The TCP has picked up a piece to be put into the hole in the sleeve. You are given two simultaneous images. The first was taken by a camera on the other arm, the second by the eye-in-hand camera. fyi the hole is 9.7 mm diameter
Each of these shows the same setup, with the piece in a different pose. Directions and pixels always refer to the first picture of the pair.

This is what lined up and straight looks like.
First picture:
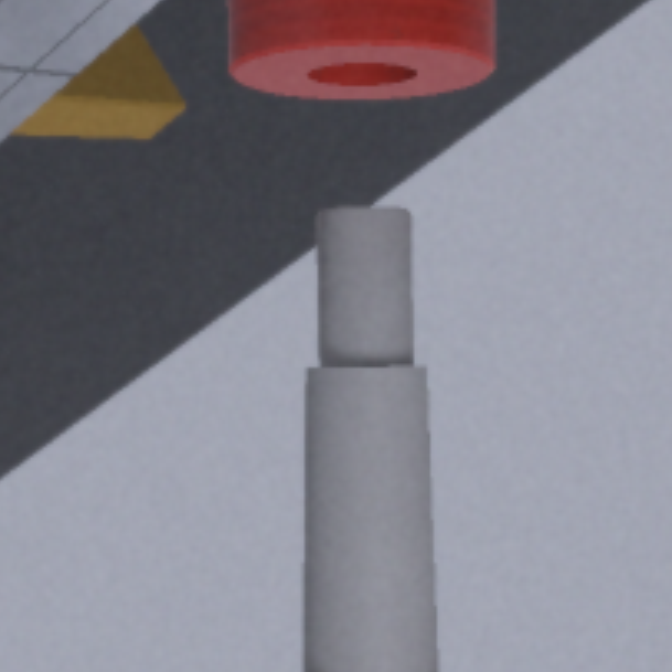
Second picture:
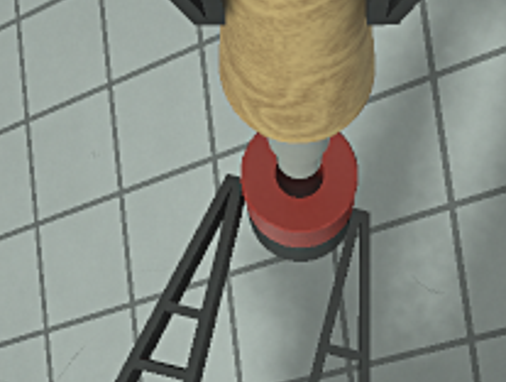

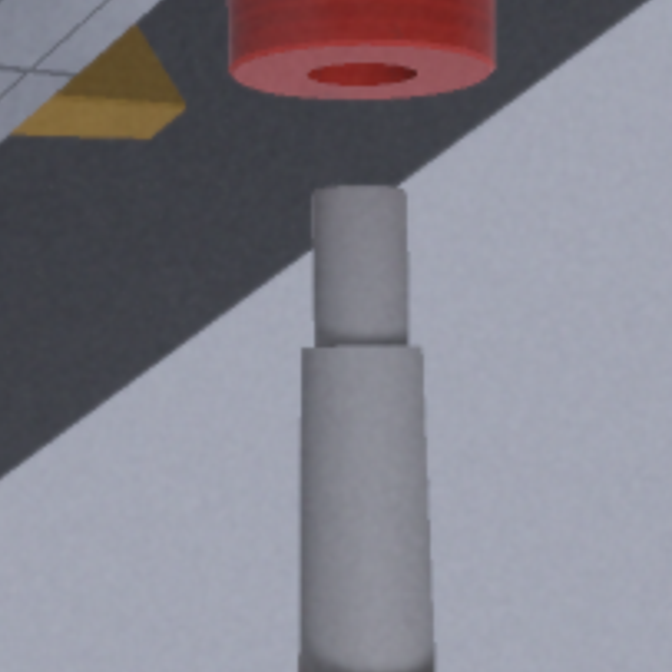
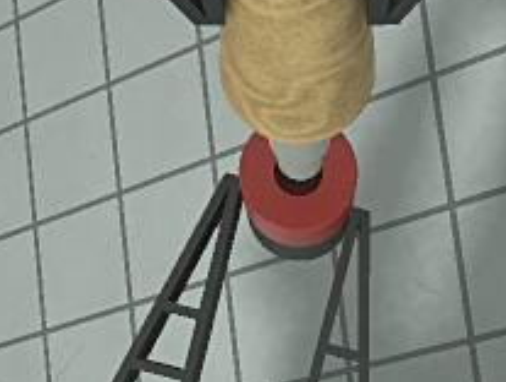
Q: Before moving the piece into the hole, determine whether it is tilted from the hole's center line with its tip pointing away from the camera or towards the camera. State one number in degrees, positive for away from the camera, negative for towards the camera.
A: 0
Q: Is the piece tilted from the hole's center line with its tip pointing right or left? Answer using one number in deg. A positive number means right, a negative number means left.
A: 0
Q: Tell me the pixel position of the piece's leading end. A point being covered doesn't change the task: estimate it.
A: [359, 191]
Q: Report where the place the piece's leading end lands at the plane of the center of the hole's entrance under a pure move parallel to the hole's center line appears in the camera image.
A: [357, 74]

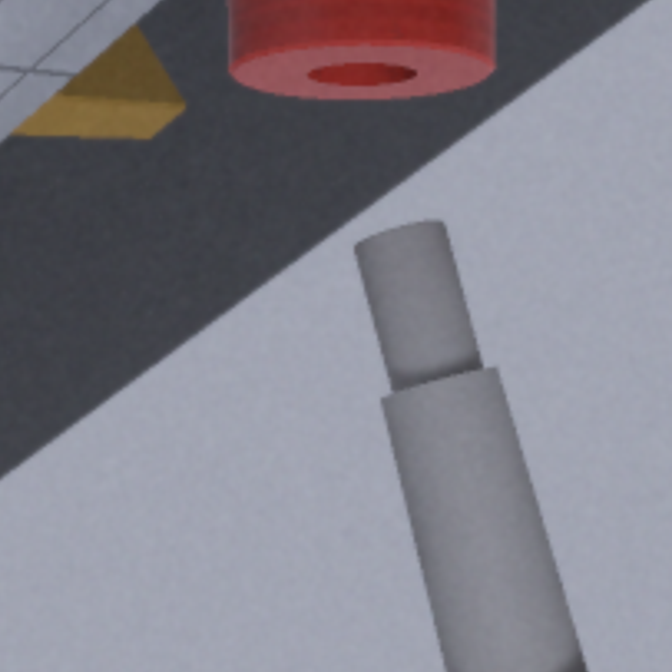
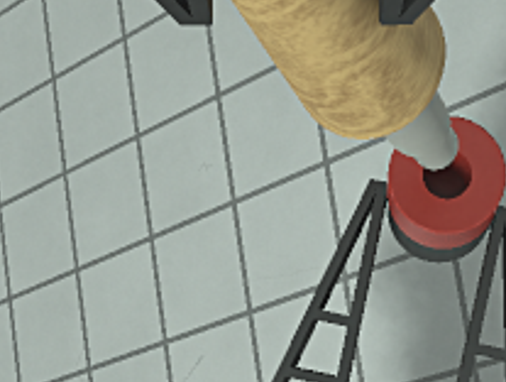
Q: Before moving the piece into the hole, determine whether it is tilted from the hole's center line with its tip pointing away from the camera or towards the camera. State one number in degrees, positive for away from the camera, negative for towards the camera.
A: +4
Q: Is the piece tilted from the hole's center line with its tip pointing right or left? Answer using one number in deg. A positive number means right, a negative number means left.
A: -14
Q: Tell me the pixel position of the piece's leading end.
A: [398, 234]
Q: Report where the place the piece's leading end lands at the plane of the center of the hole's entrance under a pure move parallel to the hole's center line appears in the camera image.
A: [396, 76]

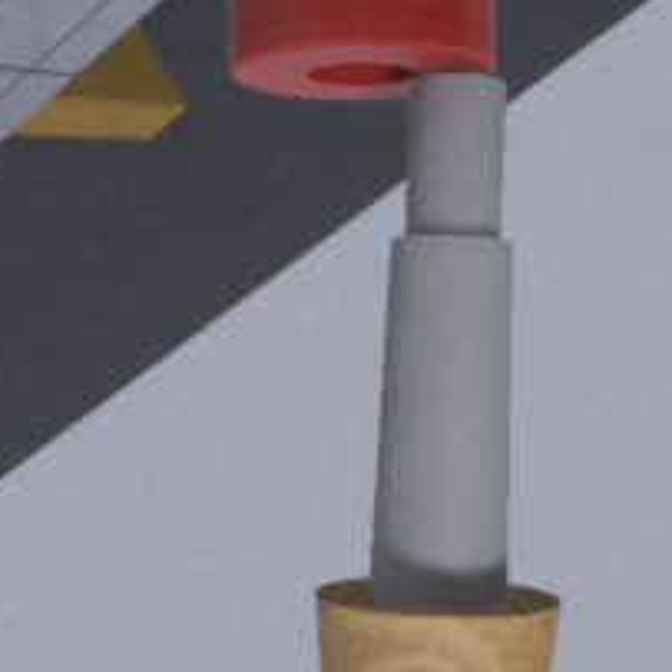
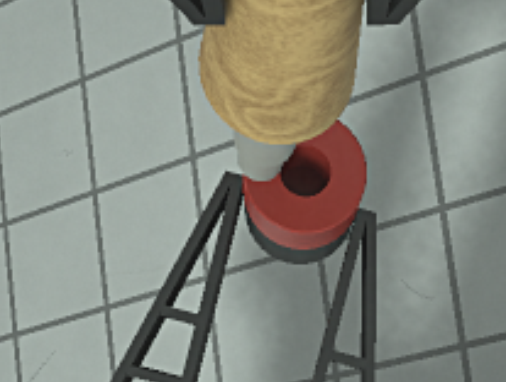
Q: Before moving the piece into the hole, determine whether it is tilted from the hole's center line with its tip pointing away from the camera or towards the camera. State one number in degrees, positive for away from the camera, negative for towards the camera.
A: -1
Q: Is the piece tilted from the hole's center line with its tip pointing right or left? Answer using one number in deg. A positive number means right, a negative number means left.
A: +3
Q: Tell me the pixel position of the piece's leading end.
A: [458, 81]
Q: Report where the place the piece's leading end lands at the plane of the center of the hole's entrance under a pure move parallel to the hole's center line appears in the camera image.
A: [458, 72]
